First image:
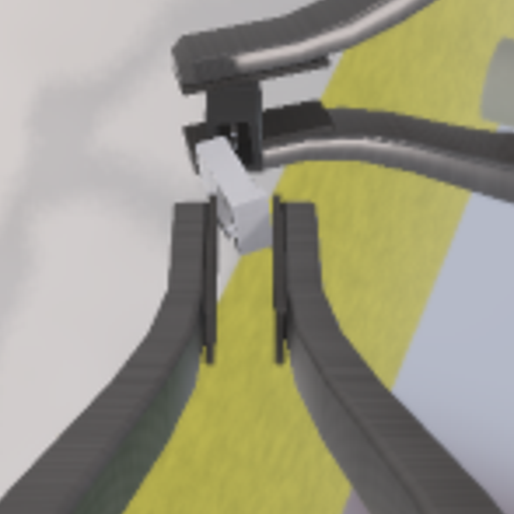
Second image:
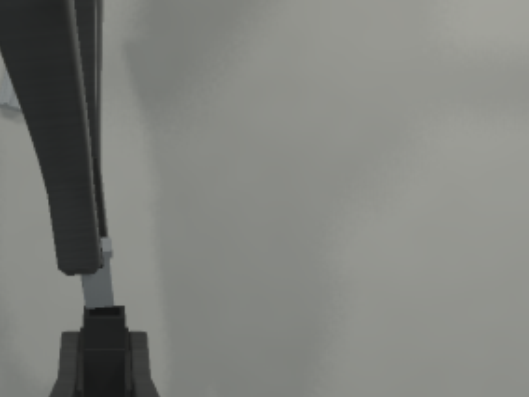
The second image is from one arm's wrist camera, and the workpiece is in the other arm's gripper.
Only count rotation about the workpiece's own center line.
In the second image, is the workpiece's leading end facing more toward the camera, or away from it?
Away
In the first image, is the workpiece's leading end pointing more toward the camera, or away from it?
Away
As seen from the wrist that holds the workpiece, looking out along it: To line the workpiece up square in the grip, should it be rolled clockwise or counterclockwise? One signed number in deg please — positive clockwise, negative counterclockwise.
8
